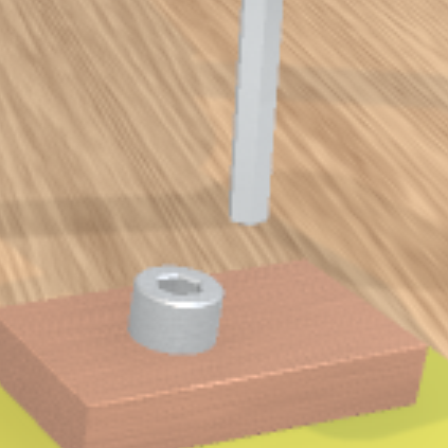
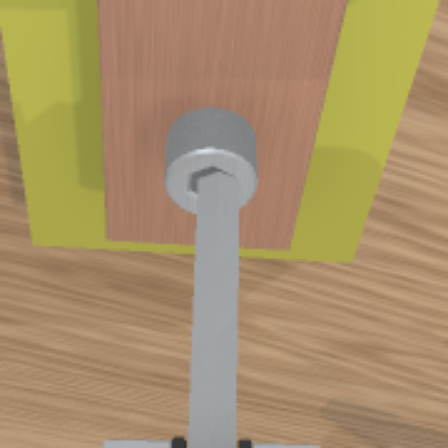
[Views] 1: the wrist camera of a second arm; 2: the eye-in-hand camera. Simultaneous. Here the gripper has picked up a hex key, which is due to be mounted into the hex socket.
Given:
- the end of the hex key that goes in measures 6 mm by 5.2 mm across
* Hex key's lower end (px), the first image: [247, 217]
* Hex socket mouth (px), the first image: [179, 284]
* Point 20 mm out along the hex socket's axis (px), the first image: [197, 158]
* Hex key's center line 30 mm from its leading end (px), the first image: [260, 24]
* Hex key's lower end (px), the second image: [218, 185]
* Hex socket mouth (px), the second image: [210, 185]
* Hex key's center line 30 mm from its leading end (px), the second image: [212, 401]
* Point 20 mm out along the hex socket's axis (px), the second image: [209, 300]
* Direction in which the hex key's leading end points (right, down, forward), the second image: [0.03, -0.92, 0.38]
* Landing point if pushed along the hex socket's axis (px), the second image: [219, 130]
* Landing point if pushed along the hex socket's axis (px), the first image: [238, 276]
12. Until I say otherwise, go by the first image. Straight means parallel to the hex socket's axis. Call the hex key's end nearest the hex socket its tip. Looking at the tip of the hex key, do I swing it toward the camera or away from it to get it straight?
Toward
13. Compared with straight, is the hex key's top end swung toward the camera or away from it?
The top end is swung toward the camera.
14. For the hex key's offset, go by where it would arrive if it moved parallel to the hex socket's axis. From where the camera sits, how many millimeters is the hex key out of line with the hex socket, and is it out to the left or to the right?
8.2 mm, to the right
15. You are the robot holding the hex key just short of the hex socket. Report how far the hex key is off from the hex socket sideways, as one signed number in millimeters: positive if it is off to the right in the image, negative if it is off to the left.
+8.2 mm
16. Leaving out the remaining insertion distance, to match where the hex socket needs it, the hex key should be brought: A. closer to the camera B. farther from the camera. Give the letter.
A
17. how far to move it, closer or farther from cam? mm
closer, 5.8 mm
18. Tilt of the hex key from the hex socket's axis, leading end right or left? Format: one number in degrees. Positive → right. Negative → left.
5
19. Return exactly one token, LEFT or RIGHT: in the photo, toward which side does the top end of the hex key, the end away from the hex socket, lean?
LEFT
